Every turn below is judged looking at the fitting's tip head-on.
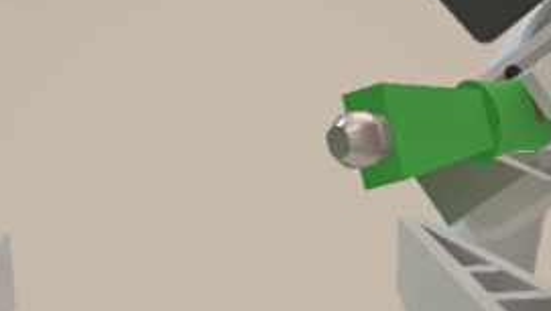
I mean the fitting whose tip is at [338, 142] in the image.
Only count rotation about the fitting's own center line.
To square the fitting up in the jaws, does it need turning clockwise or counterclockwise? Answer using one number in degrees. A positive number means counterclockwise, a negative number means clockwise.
21
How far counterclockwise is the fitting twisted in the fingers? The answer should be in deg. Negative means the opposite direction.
-21
